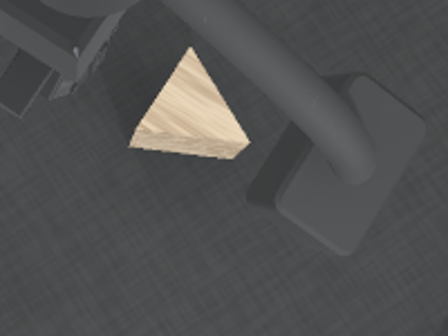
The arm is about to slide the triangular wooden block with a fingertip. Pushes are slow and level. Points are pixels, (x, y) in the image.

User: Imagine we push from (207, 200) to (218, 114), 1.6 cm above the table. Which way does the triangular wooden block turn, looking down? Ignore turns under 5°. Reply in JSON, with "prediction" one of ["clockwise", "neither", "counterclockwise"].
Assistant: {"prediction": "counterclockwise"}
